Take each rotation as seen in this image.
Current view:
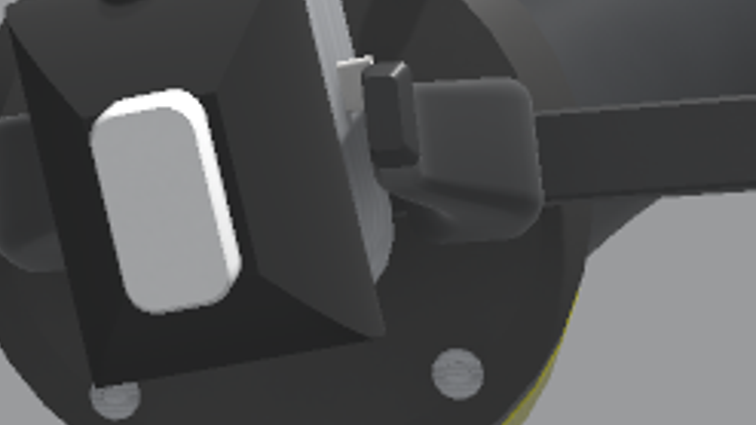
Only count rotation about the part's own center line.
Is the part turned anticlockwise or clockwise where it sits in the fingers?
Anticlockwise

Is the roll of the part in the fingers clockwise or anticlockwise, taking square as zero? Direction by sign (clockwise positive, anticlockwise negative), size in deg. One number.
-7
